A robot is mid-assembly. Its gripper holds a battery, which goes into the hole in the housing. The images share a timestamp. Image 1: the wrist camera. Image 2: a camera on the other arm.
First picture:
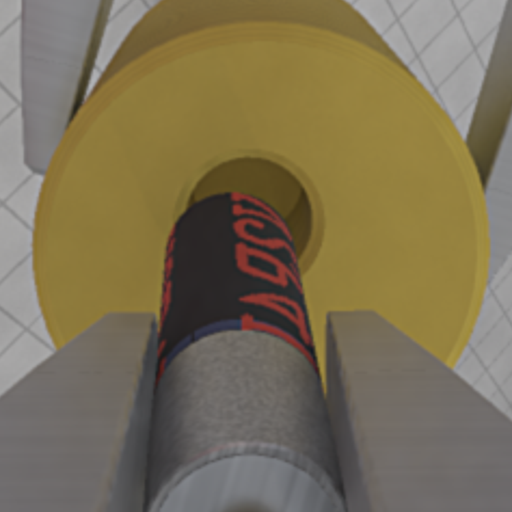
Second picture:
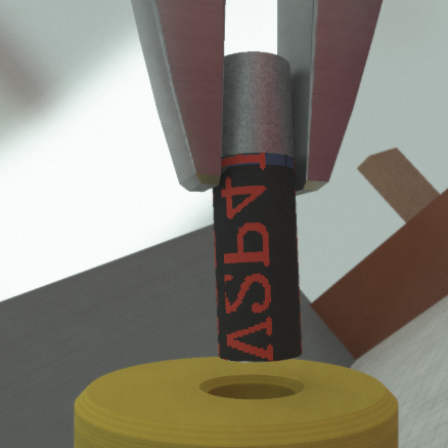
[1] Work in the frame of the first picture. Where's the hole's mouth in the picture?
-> (248, 223)
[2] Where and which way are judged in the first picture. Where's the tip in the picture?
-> (229, 253)
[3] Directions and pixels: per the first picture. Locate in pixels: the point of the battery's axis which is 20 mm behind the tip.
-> (234, 337)
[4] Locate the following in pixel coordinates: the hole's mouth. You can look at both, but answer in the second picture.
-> (251, 385)
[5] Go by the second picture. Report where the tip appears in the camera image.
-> (260, 356)
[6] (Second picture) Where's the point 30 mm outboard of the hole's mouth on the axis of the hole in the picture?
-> (251, 205)
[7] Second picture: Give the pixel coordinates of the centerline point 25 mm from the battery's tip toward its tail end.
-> (254, 210)
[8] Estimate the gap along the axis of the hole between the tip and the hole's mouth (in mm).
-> 4.4
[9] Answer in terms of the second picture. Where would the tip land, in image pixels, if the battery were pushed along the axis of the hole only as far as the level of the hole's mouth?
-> (260, 382)
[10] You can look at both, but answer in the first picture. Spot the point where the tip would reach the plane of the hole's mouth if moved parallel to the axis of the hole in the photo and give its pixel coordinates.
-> (230, 240)
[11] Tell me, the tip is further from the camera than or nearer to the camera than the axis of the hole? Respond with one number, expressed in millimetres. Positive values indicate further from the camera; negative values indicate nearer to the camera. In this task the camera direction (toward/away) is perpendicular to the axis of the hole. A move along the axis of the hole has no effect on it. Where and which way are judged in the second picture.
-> 2.5
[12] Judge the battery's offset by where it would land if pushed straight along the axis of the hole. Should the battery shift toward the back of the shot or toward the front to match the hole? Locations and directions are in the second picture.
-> Toward the front
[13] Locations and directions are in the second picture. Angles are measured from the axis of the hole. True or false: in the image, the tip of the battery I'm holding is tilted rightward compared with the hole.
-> True
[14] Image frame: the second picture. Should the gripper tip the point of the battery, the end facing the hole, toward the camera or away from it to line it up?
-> Away from it
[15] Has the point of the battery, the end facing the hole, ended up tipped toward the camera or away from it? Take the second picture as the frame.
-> Toward the camera
